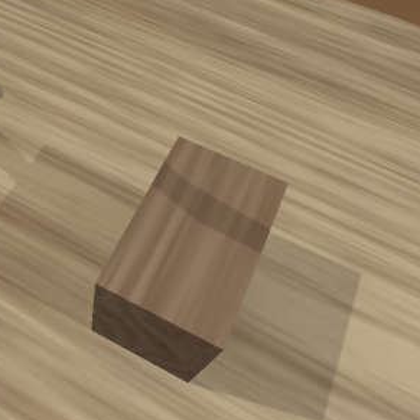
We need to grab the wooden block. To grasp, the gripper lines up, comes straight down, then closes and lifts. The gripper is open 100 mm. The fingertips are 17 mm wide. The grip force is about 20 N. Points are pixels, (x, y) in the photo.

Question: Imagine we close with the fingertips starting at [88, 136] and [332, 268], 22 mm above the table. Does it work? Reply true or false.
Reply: true
